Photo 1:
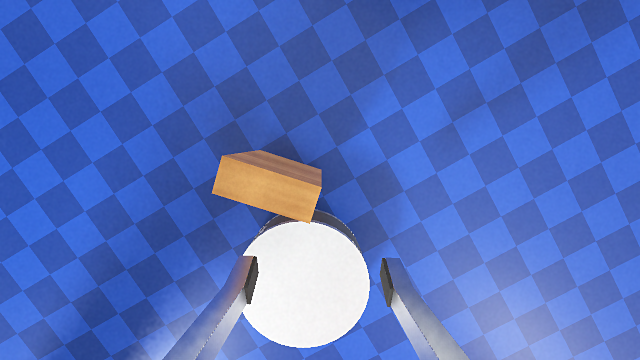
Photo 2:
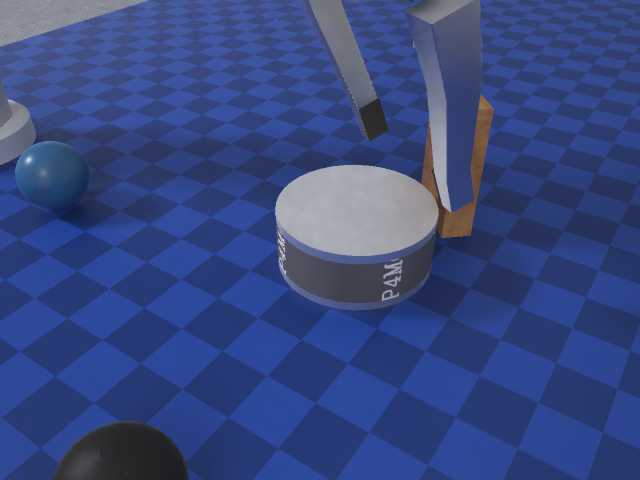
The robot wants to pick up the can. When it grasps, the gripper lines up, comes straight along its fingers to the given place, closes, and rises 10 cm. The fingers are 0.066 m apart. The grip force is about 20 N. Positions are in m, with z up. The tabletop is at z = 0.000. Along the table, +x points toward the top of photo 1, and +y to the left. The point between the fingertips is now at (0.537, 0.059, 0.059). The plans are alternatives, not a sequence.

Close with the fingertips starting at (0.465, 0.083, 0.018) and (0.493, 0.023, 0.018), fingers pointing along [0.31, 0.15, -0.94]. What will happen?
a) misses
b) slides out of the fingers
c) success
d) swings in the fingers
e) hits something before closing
b

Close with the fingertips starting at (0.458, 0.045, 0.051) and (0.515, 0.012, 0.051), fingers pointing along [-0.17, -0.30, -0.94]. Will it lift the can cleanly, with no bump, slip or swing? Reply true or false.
false

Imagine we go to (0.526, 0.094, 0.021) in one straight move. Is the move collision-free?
No
